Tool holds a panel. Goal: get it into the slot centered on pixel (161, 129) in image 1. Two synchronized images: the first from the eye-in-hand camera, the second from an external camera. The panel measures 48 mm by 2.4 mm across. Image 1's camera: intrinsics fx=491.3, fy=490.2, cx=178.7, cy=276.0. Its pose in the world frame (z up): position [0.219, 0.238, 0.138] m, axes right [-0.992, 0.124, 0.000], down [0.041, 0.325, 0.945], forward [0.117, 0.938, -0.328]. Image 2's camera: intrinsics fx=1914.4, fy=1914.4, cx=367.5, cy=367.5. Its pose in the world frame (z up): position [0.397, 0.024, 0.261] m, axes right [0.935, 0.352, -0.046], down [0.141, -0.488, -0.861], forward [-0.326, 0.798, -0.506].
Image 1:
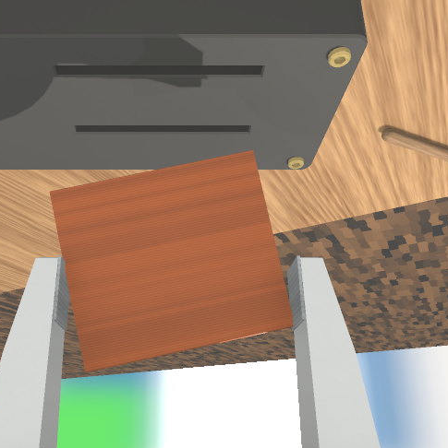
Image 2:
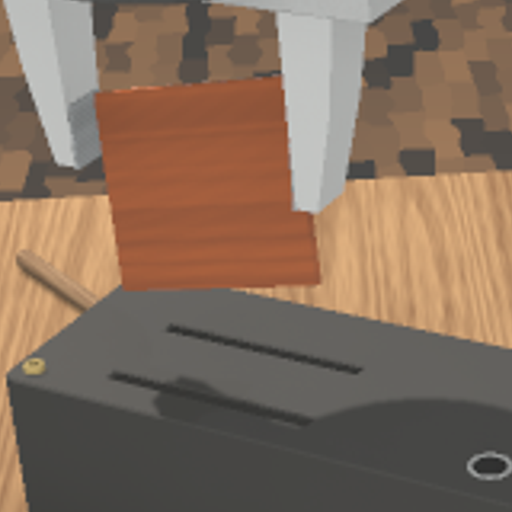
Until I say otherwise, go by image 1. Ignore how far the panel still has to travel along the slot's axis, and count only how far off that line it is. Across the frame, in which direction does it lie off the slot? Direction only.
left
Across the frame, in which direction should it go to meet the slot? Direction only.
right
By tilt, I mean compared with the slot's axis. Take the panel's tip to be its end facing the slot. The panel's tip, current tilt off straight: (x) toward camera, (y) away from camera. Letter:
x
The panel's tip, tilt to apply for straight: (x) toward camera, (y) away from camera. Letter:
y
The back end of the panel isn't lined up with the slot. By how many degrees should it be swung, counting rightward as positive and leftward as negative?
-13.0°
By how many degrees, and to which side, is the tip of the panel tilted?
13.0° to the left
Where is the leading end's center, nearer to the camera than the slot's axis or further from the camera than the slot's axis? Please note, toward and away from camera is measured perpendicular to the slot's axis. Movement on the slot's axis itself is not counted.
Nearer
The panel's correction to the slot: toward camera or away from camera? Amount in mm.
Away from camera, 16.1 mm.
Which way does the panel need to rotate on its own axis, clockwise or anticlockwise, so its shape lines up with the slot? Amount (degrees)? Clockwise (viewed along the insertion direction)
0.0°
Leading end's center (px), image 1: [152, 171]
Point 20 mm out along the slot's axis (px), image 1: [161, 193]
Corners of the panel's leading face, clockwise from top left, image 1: [49, 191], [253, 149], [251, 153], [51, 193]
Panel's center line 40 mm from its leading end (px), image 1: [189, 340]
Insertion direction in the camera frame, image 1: [0.00, -0.94, 0.33]
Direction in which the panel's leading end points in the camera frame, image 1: [-0.21, -0.97, 0.09]
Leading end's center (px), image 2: [219, 287]
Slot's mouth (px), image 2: [262, 348]
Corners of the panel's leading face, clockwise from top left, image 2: [123, 291], [129, 288], [322, 283], [316, 286]
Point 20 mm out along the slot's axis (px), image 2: [255, 267]
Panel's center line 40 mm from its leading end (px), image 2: [192, 93]
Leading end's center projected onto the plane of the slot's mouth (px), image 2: [229, 384]
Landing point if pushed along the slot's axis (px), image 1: [154, 90]
